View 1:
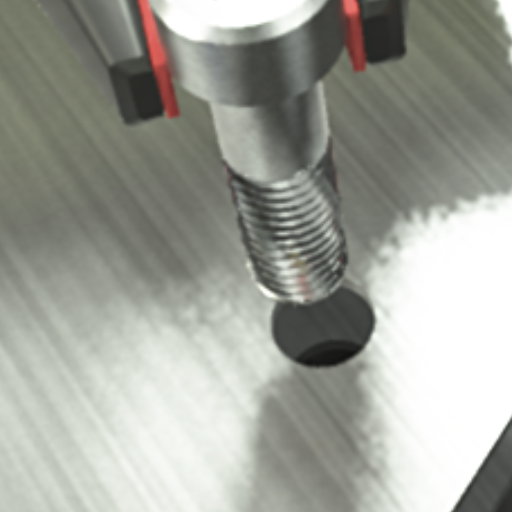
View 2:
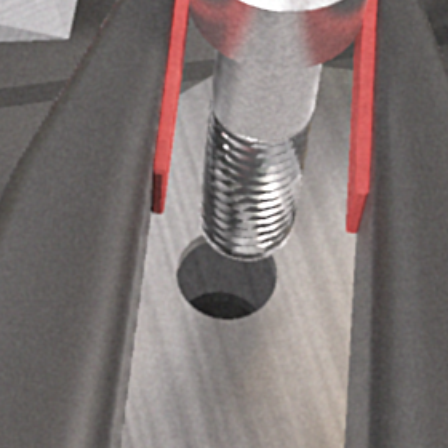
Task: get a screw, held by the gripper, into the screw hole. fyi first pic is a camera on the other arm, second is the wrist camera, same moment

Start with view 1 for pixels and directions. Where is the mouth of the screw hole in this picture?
(323,320)
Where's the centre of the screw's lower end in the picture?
(299,263)
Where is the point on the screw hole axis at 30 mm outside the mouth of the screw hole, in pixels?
(292,154)
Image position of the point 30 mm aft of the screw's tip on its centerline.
(263,78)
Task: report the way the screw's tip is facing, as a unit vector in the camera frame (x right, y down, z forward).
[0.07, 0.65, 0.76]
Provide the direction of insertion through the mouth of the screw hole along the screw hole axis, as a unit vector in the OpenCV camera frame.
[0.07, 0.65, 0.76]
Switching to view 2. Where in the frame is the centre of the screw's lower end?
(246,220)
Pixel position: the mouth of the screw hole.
(226,273)
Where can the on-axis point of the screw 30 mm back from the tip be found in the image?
(270,43)
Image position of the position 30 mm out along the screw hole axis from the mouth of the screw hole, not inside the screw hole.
(247,114)
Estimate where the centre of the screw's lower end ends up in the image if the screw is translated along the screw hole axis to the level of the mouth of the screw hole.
(238,276)
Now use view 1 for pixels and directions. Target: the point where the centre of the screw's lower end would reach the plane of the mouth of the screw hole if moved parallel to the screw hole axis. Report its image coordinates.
(310,321)
